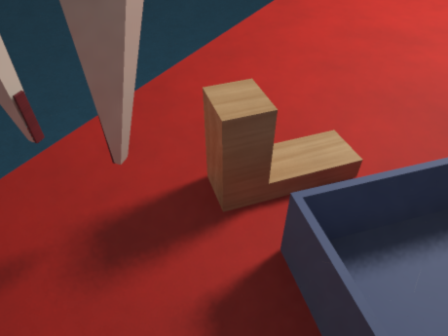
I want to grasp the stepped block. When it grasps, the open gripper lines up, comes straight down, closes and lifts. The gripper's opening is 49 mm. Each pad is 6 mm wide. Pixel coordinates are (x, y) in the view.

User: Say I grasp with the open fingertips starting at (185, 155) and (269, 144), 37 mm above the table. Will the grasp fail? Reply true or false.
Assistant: false
